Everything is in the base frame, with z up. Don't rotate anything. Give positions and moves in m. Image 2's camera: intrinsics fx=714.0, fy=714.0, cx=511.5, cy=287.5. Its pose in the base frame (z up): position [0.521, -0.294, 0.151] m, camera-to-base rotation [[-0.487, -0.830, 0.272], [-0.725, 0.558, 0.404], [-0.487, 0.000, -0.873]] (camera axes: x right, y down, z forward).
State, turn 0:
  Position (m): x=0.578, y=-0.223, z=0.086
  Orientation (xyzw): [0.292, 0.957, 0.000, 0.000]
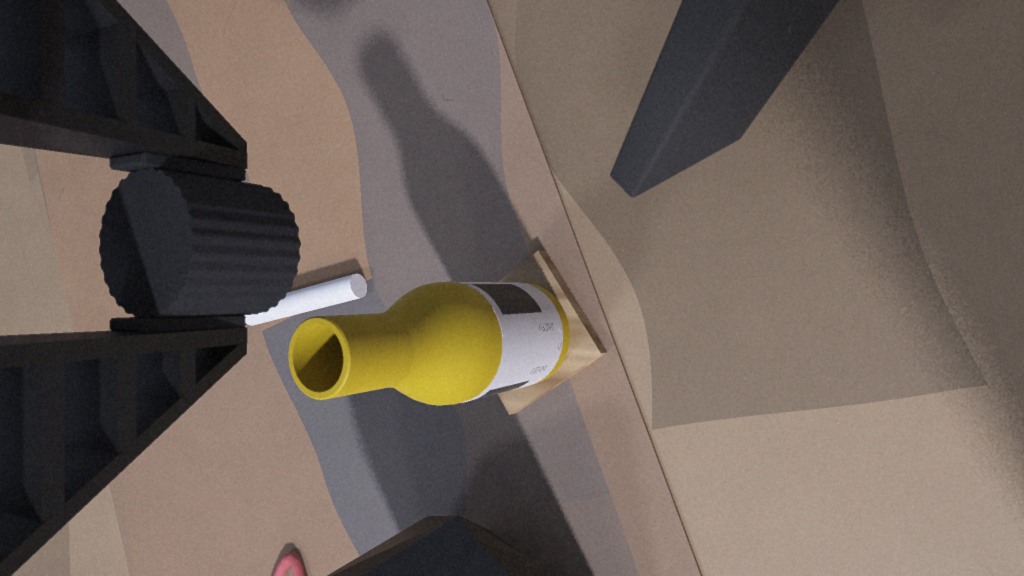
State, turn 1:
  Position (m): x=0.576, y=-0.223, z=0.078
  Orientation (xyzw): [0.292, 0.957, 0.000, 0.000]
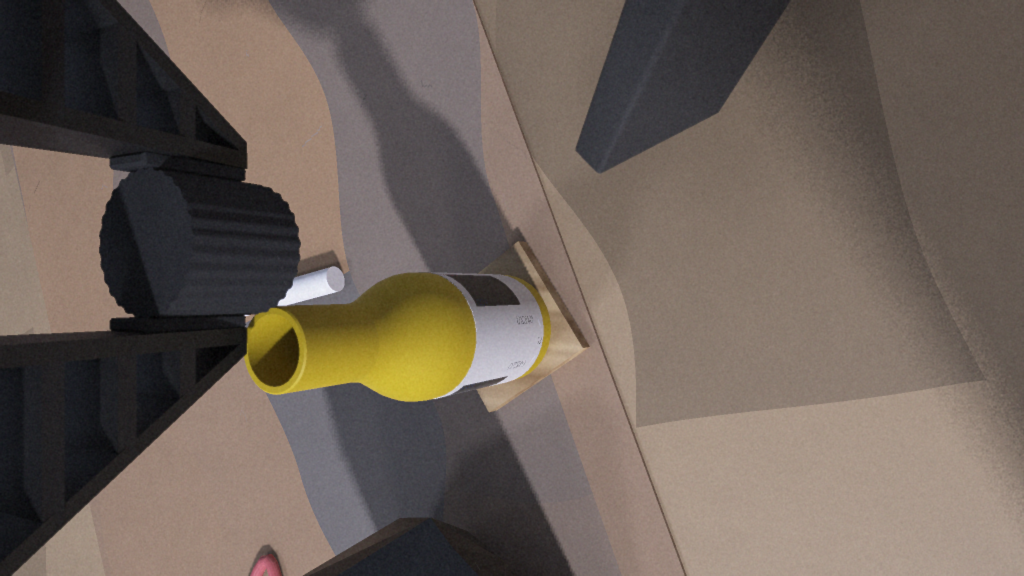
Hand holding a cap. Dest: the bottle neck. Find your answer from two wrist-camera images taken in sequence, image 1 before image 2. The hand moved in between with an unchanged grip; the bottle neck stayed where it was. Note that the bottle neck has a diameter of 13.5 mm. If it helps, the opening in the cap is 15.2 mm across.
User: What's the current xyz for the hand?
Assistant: x=0.576, y=-0.223, z=0.078

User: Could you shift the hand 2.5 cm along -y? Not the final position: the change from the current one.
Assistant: x=0.000, y=-0.025, z=0.000

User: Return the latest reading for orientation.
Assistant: [0.292, 0.957, 0.000, 0.000]

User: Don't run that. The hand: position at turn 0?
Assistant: x=0.578, y=-0.223, z=0.086
